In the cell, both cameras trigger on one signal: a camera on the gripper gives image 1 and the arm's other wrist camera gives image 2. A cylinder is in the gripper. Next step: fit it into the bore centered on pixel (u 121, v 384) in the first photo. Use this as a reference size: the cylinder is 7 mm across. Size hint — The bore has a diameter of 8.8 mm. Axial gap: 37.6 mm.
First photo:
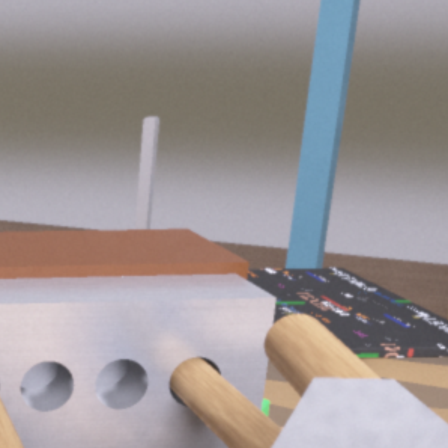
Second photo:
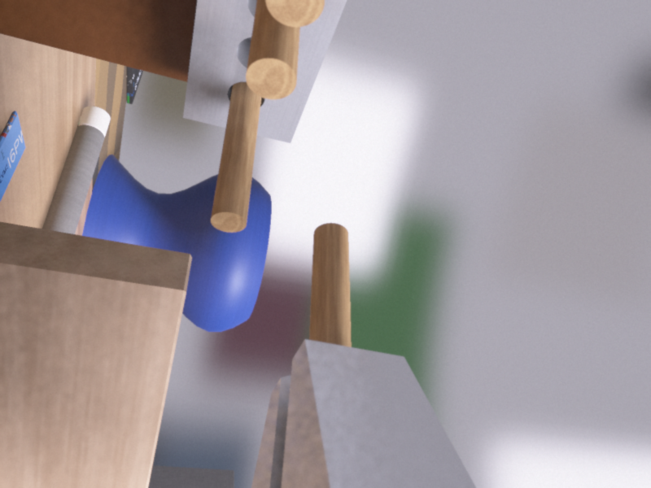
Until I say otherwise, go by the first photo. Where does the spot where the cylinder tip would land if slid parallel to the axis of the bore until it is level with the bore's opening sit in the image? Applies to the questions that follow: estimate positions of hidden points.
[178, 264]

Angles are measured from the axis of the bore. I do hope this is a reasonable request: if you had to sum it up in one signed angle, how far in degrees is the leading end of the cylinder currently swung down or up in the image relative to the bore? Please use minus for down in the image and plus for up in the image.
+3°

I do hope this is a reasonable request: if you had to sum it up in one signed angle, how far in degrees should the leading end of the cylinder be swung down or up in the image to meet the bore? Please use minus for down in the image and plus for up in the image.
-3°

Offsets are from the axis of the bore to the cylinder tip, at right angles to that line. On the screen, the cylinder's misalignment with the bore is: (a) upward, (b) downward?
(a) upward

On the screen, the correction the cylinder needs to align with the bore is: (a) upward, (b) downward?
(b) downward

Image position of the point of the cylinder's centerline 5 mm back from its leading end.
[310, 358]

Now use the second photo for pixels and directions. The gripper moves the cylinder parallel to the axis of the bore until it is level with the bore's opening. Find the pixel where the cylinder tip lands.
[331, 103]

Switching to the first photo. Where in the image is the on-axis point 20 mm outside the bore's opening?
[164, 436]

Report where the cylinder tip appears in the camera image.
[294, 342]

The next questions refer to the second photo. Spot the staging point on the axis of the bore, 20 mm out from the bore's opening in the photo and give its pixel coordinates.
[248, 120]

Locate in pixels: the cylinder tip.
[331, 234]

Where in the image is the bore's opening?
[257, 54]

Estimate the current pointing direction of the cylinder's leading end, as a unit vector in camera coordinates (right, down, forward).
[0.01, -0.77, 0.64]

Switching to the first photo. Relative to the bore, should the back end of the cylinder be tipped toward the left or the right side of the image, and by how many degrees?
Toward the right side, 7 degrees

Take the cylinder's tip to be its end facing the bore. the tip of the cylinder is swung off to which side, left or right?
right
